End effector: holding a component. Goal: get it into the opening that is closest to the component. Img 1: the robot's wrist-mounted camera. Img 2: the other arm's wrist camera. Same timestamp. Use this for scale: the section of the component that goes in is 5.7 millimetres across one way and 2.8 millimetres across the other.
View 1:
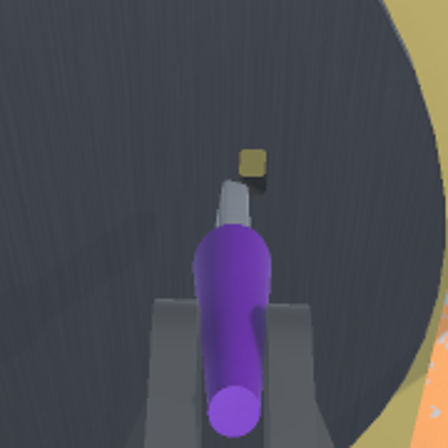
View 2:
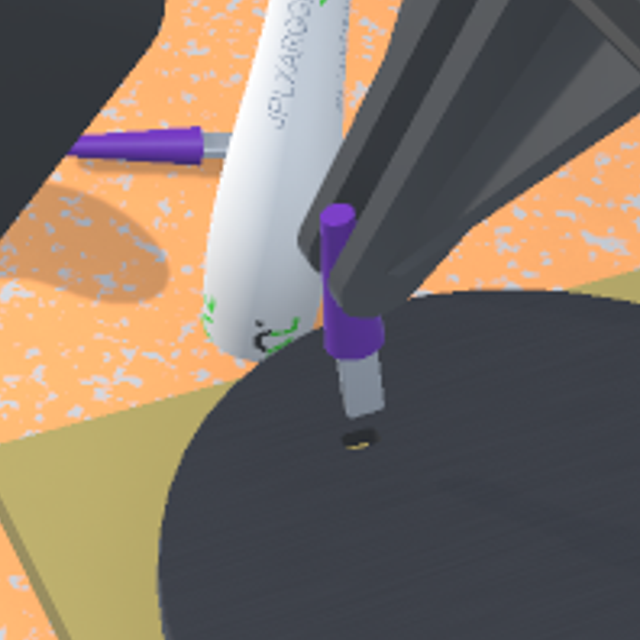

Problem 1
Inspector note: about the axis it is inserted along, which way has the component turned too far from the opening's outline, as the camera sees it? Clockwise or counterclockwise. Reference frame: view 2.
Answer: clockwise

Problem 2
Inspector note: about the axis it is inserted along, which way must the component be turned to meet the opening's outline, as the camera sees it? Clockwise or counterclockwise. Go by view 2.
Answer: counterclockwise

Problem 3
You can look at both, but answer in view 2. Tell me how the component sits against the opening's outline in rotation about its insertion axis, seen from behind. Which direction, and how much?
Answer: Clockwise, 10 degrees

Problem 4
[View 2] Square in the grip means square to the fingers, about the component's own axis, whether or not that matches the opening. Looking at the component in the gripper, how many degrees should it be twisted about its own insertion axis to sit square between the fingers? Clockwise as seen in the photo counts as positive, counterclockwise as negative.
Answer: -10°

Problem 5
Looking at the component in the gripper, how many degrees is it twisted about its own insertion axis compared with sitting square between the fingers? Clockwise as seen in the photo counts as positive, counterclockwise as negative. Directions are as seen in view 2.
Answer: 10°

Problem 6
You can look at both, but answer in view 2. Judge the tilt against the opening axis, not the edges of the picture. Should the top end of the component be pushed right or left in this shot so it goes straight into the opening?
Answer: Right.

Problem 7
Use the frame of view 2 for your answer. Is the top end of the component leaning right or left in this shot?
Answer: Left.

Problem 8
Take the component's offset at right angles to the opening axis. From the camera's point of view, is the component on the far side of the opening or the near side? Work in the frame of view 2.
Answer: The near side

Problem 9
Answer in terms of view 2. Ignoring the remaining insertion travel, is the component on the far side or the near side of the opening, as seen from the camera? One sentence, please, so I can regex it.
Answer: It is on the near side.

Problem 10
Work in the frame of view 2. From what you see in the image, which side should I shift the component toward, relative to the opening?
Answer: The right

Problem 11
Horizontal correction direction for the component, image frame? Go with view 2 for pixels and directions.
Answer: right

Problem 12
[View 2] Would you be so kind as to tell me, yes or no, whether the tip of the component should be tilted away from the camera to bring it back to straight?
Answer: No
